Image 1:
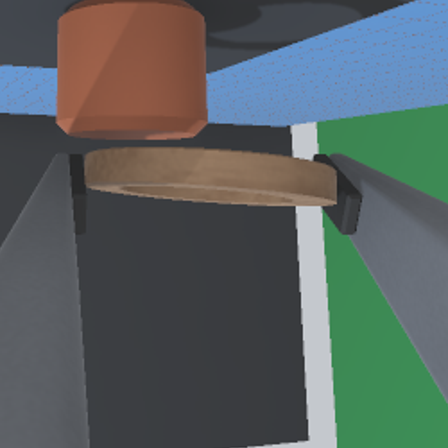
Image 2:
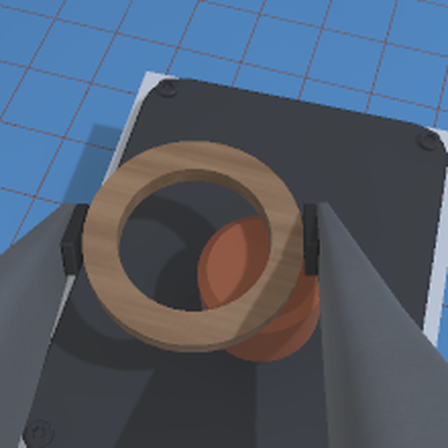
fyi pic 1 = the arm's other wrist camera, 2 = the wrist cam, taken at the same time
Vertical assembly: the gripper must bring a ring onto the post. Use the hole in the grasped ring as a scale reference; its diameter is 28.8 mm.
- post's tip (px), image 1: (131, 135)
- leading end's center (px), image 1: (204, 164)
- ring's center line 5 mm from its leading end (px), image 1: (203, 194)
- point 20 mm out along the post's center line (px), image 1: (132, 257)
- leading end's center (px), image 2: (195, 247)
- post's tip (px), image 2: (261, 267)
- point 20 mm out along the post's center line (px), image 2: (262, 220)
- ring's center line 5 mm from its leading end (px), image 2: (194, 237)
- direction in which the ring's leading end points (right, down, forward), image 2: [-0.09, 0.43, 0.90]
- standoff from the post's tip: 4.6 mm
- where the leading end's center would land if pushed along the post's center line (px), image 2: (196, 257)
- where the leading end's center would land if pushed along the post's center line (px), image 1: (203, 137)
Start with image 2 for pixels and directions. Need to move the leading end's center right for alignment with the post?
yes
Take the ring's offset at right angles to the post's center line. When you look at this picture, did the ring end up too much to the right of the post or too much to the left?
left
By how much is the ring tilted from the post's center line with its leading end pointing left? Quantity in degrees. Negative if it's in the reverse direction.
+4
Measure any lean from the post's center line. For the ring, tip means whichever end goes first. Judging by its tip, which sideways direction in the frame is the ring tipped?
Left
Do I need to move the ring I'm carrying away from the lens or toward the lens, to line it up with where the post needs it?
I need to move it toward the lens.
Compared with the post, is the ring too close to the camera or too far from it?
Too far
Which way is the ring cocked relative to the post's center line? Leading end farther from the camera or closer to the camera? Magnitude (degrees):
farther, 4°
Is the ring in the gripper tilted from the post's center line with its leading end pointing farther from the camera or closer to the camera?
farther
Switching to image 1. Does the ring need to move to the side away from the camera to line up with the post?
No
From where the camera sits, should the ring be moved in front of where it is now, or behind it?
in front
